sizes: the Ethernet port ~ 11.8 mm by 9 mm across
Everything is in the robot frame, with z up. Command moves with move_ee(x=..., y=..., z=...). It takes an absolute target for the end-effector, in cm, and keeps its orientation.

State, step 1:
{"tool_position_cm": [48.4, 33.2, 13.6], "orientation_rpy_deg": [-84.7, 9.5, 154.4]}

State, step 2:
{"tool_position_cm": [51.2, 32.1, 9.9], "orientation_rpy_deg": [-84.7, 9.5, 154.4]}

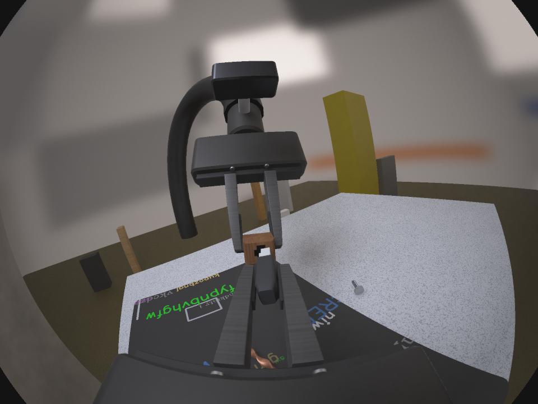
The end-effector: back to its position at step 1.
move_ee(x=48.4, y=33.2, z=13.6)
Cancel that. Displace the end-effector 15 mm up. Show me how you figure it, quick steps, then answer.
Now at [51.2, 32.1, 9.9]
Move by [0.0, 0.0, 1.5]
x: 51.2 + 0.0 = 51.2
y: 32.1 + 0.0 = 32.1
z: 9.9 + 1.5 = 11.4
Answer: move_ee(x=51.2, y=32.1, z=11.4)
